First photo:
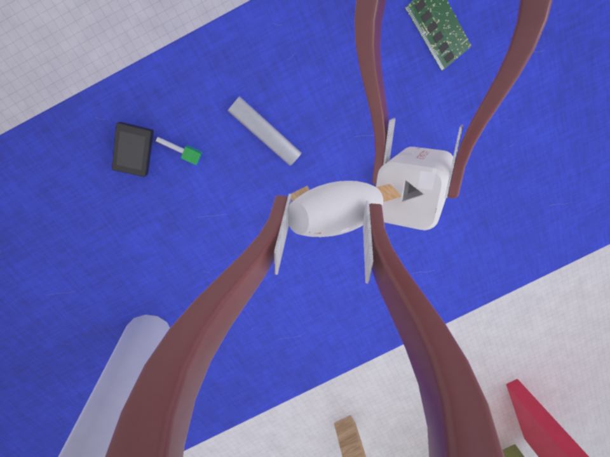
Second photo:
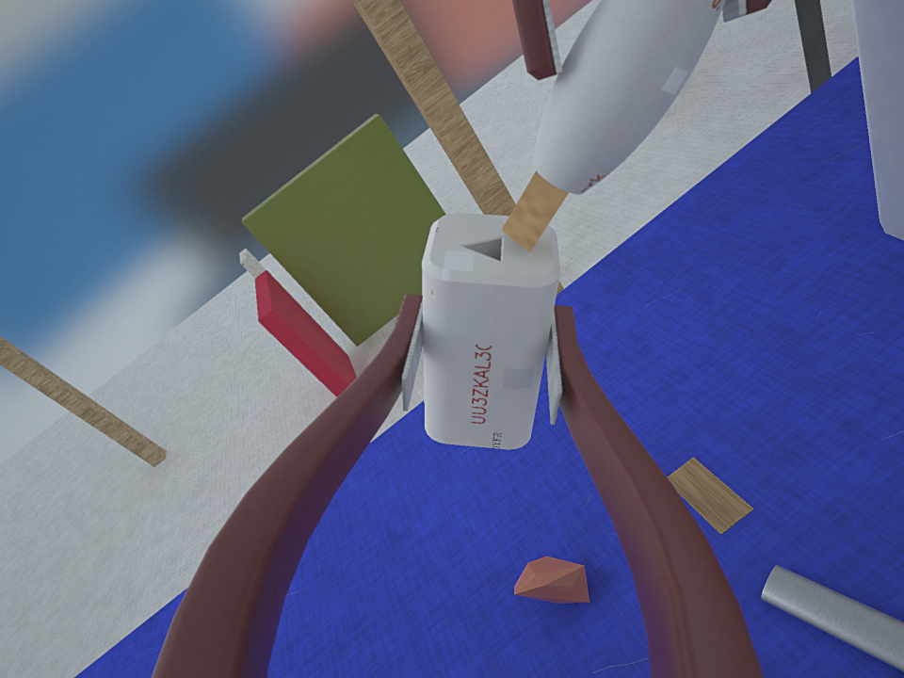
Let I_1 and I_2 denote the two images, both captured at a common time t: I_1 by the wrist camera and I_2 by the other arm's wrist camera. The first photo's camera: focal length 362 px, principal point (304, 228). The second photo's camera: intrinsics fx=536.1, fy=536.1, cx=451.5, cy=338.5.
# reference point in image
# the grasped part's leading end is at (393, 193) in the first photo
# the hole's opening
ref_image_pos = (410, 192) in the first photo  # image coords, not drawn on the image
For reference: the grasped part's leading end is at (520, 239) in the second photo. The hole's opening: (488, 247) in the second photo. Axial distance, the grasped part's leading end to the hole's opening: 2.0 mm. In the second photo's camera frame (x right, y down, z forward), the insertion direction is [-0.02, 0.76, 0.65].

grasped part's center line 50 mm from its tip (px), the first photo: (325, 211)
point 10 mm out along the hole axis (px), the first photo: (406, 197)
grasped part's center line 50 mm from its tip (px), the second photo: (645, 37)
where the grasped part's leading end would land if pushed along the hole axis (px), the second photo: (519, 245)
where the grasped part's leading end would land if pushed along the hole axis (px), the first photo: (394, 192)

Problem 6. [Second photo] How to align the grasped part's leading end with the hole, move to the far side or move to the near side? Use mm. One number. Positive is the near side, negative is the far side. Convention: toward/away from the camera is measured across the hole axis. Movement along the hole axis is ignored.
1.9

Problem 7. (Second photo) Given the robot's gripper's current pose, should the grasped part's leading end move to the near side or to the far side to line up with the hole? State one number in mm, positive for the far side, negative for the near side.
-1.9

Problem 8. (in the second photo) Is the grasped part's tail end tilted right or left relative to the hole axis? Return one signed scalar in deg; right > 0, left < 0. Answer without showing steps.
23

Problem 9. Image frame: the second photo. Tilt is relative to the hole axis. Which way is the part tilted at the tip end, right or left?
Left

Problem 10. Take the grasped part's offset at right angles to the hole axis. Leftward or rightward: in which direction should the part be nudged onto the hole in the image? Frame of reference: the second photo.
Leftward

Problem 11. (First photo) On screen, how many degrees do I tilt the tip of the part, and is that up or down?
2°, up

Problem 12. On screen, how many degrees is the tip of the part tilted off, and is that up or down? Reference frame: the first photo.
2°, down
